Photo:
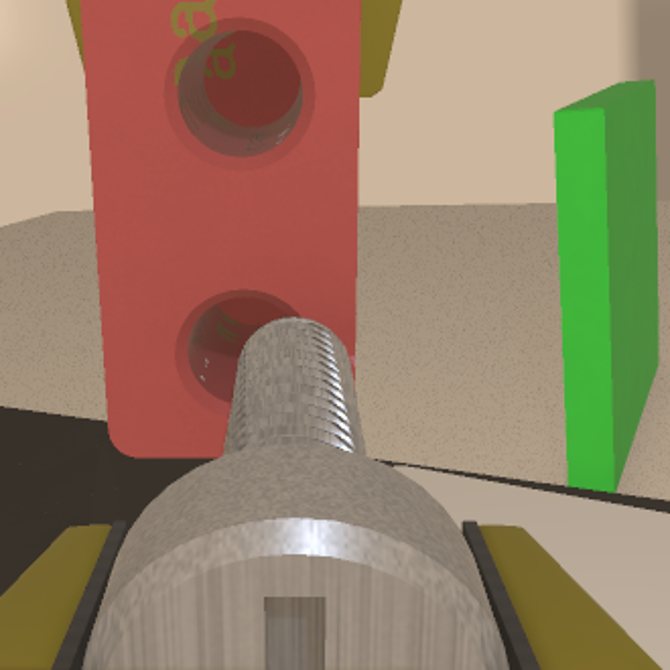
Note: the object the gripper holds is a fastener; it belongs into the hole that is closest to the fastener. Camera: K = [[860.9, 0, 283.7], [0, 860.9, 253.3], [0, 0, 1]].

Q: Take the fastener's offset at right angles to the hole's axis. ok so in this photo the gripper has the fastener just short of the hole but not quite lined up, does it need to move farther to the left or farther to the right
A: farther to the left
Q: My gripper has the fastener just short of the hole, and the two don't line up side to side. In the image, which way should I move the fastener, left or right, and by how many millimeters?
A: Left, 8.8 mm
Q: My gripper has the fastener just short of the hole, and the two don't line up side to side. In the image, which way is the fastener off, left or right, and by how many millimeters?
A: Right, 8.8 mm
